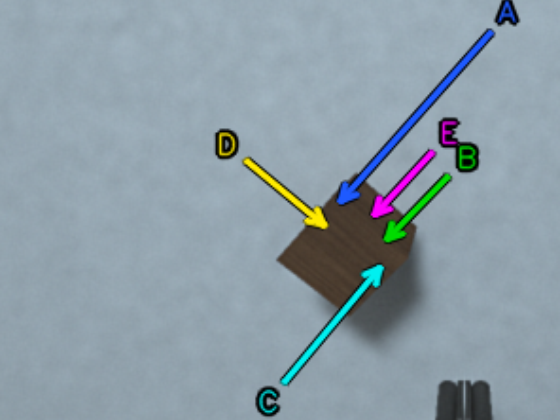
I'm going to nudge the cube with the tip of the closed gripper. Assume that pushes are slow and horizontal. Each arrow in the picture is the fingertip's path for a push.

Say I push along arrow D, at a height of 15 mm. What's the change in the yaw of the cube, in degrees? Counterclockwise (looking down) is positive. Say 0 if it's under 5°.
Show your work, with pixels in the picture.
The push goes from (246, 161) to (323, 224).
In the picture, it goes mostly right.
The center of mass is at (352, 242). Projected to the push's height, it's at (349, 247).
The push's line passes through the center of mass.
Pushing right, through the center of mass, slides it with almost no turn.
Answer: 0
